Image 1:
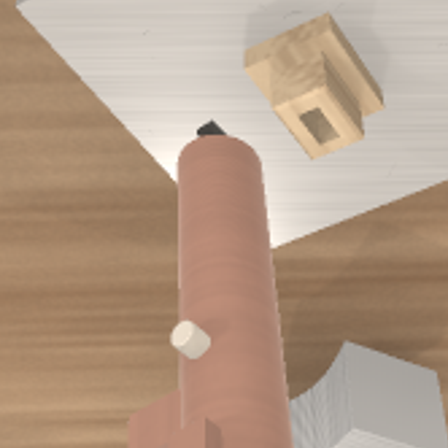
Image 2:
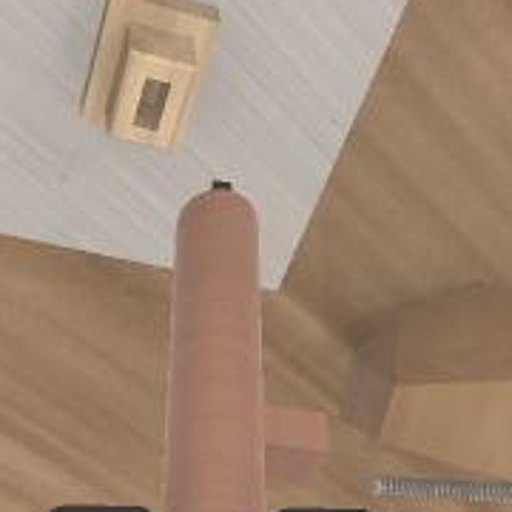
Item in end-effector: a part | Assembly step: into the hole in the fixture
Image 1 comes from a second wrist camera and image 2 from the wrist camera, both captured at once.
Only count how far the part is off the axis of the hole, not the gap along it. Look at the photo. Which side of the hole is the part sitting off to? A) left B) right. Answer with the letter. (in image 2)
B

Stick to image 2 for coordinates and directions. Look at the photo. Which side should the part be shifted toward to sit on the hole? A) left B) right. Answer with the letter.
A

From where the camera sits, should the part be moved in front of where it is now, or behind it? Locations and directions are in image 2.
in front

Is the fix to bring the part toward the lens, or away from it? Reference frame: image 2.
Toward the lens, 9.0 mm.

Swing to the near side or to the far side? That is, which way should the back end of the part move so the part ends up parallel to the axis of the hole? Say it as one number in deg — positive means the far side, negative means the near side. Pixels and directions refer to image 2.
0
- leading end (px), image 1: (217, 136)
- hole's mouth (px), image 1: (319, 126)
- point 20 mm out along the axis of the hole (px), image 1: (334, 285)
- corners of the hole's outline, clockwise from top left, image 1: (297, 115), (318, 106), (340, 136), (319, 145)
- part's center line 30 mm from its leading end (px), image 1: (234, 392)
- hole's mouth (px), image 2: (151, 105)
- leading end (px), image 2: (217, 199)
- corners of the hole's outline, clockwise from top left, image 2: (145, 77), (171, 83), (156, 131), (132, 125)
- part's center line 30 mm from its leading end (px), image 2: (214, 425)
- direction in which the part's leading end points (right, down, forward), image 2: [0.02, -0.79, 0.61]
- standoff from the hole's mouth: 2.6 mm
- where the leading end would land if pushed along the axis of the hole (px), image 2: (215, 183)
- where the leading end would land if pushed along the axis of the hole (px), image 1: (218, 118)

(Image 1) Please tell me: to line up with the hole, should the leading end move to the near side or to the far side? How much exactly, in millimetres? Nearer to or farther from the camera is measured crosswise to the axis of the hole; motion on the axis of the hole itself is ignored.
far side, 1.7 mm

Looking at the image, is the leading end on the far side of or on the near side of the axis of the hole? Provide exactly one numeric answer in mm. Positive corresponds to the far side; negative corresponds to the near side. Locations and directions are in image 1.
-1.7

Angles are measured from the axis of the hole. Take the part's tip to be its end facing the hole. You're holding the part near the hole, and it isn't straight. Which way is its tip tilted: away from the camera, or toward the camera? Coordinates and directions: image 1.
away

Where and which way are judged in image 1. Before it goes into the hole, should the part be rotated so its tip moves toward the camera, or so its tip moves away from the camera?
It should be rotated so its tip moves toward the camera.
